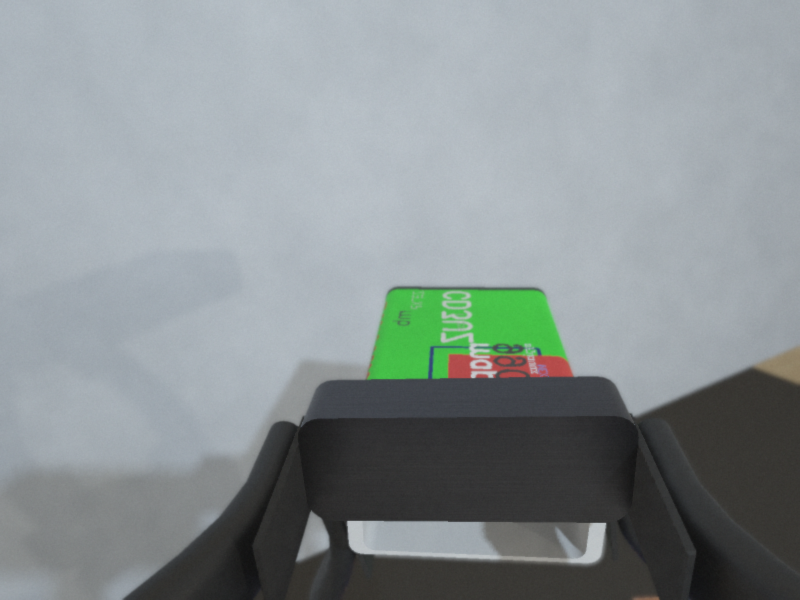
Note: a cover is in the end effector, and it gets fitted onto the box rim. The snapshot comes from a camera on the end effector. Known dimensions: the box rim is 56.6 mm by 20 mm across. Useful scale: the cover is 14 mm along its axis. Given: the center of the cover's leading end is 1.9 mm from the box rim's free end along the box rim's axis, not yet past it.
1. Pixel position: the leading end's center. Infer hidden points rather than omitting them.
[463, 427]
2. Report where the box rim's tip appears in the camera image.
[474, 524]
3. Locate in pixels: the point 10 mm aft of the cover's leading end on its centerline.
[464, 458]
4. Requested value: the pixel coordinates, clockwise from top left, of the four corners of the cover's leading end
[311, 379], [620, 374], [611, 474], [323, 474]
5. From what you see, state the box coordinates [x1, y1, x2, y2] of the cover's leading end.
[311, 374, 620, 474]
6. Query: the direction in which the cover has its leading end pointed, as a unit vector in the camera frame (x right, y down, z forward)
[0.08, -0.39, 0.92]
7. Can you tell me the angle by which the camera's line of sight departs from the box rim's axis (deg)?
43°
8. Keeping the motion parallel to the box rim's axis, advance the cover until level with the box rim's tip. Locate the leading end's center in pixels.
[463, 421]
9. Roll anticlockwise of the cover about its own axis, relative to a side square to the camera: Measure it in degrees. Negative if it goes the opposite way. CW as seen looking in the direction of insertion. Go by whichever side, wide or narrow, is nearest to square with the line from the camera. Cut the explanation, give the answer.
0
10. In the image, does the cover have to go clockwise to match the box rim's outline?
Yes.
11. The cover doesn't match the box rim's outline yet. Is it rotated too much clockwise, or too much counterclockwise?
It's rotated too much counterclockwise.
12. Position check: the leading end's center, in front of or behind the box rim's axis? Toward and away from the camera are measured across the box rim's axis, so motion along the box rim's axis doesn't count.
in front
